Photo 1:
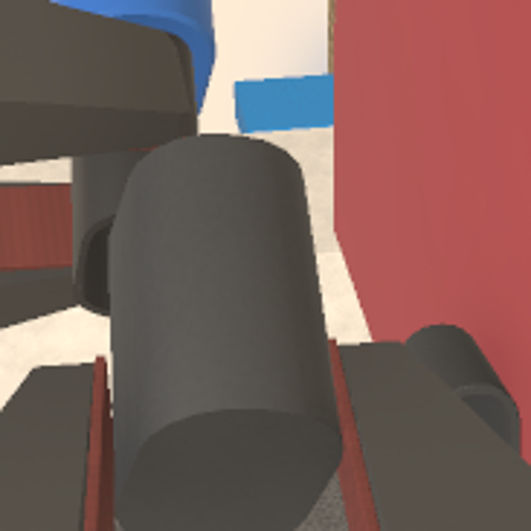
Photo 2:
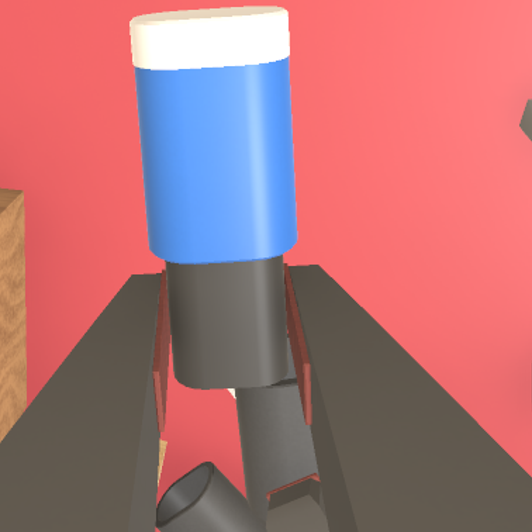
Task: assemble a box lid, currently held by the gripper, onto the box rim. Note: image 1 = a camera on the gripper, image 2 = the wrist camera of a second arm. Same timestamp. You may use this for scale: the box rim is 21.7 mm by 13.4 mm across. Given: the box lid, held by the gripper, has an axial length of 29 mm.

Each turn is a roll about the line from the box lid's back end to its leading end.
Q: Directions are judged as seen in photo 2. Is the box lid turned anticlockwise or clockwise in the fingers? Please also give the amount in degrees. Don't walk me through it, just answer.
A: 16 deg anticlockwise
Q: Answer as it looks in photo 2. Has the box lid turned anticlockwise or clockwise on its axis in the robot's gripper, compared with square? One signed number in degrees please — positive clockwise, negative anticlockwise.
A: -16
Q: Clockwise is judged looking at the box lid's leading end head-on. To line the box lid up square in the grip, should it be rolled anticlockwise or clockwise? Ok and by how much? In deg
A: 16 deg clockwise
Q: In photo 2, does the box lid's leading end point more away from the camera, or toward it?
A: toward
